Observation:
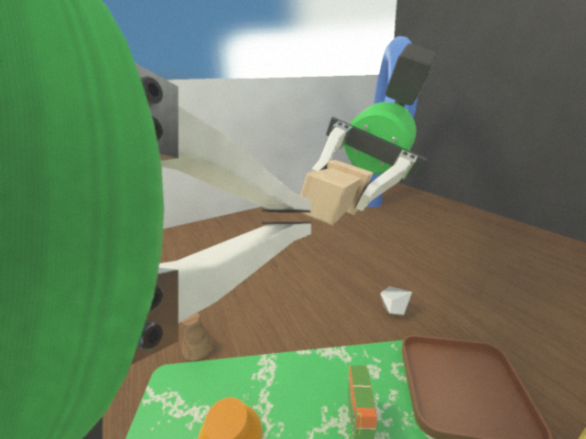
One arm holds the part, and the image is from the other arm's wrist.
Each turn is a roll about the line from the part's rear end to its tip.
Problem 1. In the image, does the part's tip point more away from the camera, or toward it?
Toward
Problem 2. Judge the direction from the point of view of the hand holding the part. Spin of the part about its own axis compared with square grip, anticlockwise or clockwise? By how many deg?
Clockwise, 7°
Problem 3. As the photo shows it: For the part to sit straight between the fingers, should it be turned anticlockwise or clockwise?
Clockwise
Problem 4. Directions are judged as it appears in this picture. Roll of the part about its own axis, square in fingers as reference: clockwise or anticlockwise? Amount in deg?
Anticlockwise, 7°
